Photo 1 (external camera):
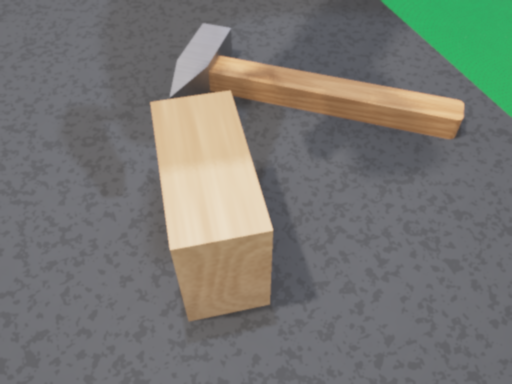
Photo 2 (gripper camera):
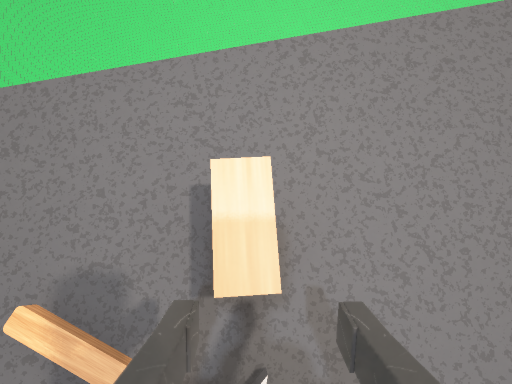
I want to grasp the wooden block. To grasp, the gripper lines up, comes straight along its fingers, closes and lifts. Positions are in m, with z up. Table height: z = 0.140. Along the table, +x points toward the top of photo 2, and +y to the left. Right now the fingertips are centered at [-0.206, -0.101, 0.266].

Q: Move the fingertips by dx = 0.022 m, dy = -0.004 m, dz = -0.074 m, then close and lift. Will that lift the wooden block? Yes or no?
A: No

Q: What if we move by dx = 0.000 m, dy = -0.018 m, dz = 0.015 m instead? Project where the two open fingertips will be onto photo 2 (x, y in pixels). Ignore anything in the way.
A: [239, 324] and [392, 325]

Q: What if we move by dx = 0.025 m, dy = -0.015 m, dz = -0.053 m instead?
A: [236, 267] and [334, 269]
